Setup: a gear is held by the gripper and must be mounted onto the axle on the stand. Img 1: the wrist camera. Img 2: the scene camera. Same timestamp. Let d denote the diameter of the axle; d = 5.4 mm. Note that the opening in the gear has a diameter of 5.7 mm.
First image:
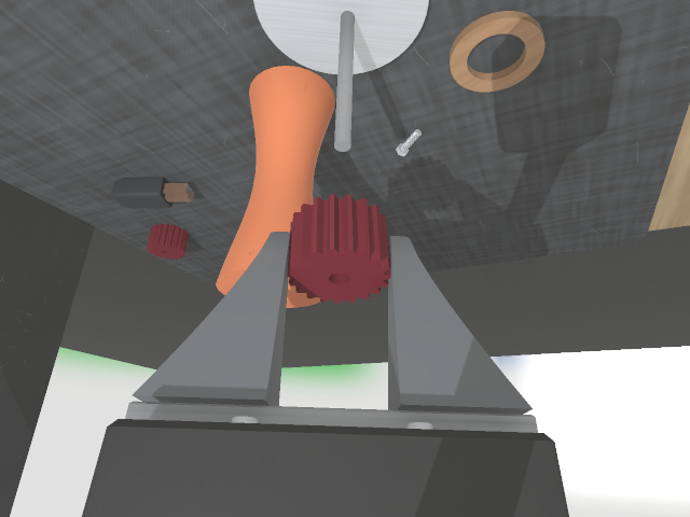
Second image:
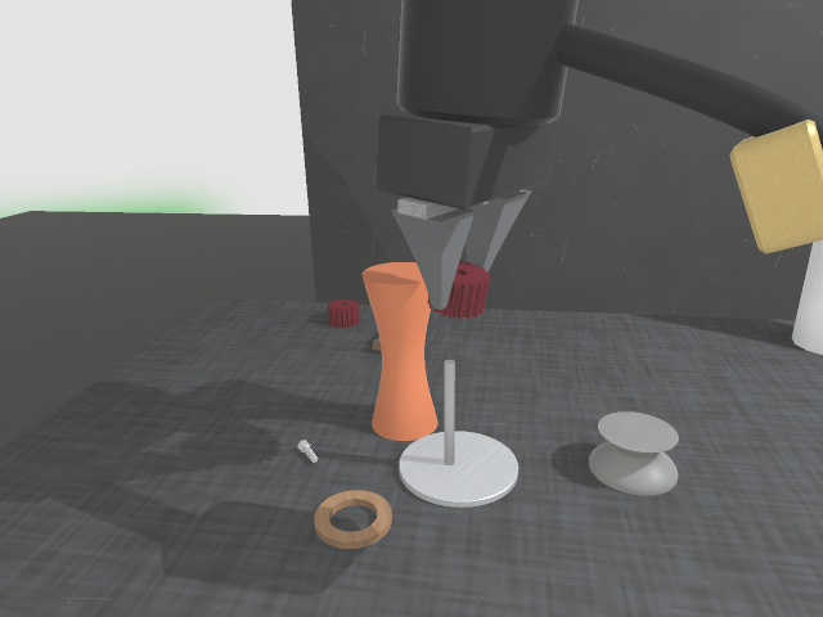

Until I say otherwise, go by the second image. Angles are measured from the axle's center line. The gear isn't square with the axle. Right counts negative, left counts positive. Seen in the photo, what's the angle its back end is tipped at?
-7°

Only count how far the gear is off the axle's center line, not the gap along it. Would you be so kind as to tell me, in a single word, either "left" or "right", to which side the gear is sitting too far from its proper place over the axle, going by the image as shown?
right

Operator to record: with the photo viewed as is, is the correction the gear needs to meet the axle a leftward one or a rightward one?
Leftward

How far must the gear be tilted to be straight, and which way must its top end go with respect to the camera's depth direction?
7 degrees, top end away from the camera

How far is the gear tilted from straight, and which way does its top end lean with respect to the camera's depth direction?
7 degrees, top end toward the camera

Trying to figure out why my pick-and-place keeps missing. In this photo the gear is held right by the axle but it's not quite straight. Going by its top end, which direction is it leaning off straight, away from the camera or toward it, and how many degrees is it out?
Toward the camera, 7°

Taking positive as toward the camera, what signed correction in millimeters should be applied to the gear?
-1.7 mm
